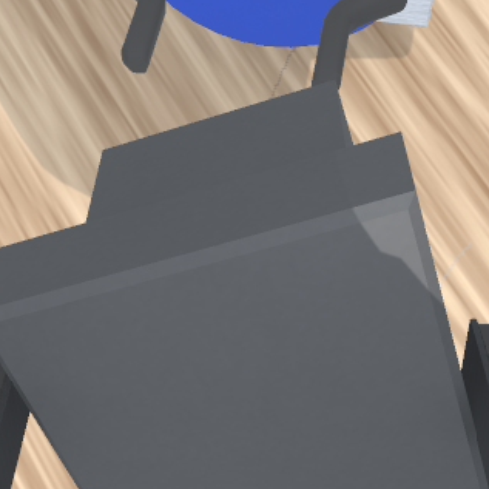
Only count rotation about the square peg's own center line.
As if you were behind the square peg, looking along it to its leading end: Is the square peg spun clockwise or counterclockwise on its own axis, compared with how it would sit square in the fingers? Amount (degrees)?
counterclockwise, 18°
